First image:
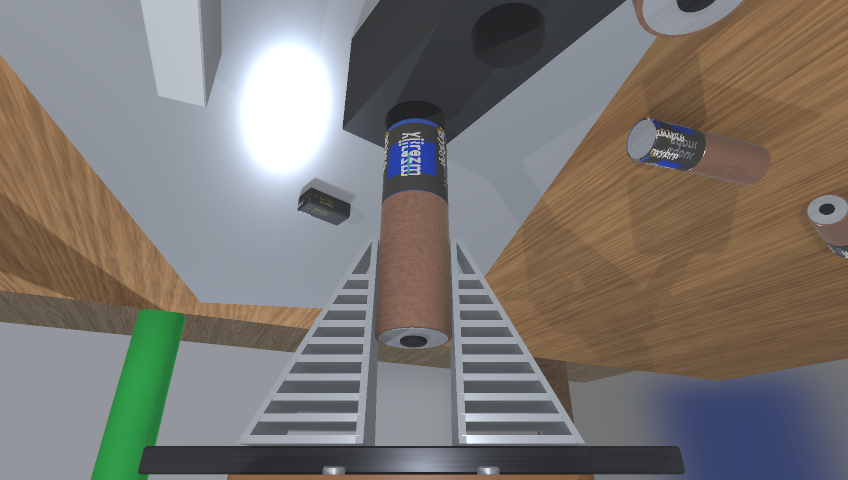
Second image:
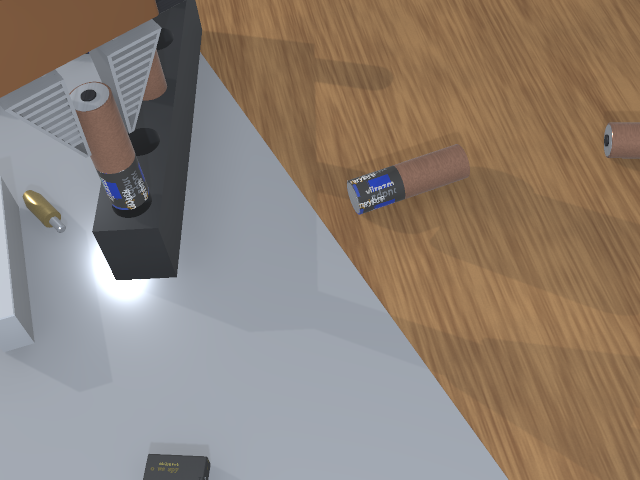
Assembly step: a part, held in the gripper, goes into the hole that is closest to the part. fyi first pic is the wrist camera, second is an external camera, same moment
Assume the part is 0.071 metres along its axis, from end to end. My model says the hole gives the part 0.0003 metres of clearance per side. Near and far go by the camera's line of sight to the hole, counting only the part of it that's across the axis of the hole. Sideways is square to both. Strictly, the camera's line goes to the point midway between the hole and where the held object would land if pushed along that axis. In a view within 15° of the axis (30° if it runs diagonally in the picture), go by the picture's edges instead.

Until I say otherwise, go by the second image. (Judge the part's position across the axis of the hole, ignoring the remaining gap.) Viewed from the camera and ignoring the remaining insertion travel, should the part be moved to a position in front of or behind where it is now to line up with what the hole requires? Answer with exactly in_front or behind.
behind
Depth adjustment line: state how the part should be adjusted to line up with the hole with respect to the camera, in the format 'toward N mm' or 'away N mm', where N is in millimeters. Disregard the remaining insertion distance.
away 0.8 mm
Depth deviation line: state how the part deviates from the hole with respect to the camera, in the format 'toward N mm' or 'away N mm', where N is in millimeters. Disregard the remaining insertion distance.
toward 0.8 mm
